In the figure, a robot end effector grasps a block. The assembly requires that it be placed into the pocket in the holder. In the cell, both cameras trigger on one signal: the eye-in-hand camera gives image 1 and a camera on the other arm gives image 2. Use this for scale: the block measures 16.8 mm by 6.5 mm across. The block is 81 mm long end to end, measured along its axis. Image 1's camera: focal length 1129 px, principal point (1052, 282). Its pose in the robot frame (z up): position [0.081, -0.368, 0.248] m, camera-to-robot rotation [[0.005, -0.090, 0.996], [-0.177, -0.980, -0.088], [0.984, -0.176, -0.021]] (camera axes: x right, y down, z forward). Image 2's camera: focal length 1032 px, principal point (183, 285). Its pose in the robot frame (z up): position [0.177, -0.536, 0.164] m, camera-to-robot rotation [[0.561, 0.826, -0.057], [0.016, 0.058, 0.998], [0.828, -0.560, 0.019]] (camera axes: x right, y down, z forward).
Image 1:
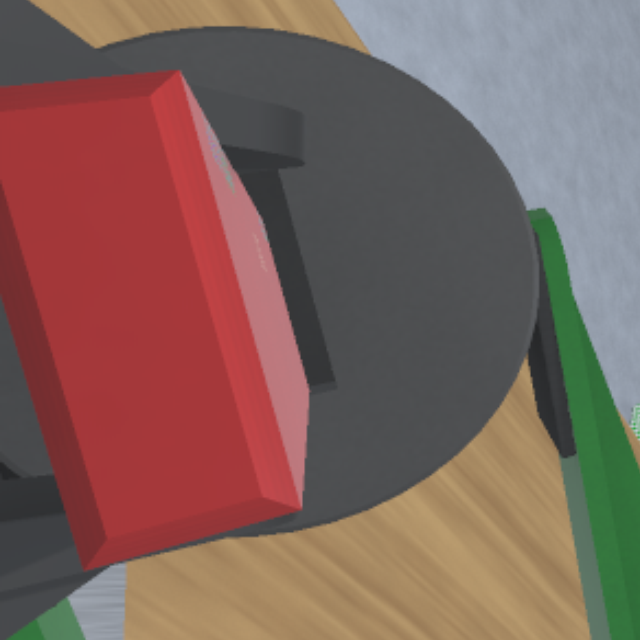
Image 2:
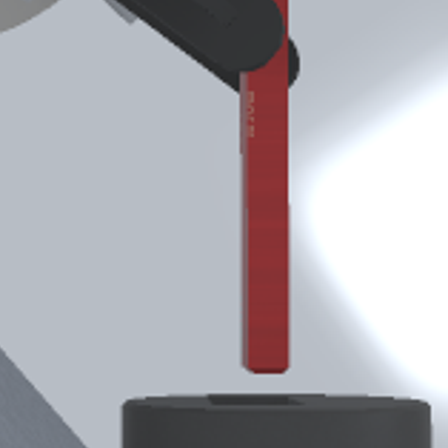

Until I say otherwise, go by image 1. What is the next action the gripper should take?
It's lined up and straight, so guide it straight in.

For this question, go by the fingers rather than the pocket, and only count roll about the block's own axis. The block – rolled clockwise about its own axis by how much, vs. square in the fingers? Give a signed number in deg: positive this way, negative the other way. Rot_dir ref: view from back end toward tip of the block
-14

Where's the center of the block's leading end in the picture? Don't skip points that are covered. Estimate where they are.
(246, 315)

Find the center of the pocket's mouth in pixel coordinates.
(219, 286)

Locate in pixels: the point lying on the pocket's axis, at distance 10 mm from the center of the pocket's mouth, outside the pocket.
(211, 284)

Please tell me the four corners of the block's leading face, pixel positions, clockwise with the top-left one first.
(196, 243), (253, 234), (294, 383), (239, 396)

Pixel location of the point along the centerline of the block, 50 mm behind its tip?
(202, 315)

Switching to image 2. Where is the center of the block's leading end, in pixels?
(264, 372)

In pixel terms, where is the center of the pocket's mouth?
(252, 400)

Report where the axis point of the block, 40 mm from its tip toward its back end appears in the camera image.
(263, 130)

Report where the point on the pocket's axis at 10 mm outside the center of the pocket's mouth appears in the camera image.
(252, 340)

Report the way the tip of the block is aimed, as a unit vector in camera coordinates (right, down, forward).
[0.00, 1.00, -0.06]

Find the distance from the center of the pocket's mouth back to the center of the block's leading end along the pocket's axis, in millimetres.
5 mm

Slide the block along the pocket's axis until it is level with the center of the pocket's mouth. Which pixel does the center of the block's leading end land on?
(264, 401)

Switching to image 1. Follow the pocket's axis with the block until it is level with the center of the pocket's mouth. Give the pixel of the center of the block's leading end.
(248, 315)

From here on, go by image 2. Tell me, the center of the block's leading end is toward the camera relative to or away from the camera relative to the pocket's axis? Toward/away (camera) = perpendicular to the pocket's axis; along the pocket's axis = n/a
toward

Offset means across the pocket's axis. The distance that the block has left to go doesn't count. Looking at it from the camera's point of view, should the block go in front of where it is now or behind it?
behind
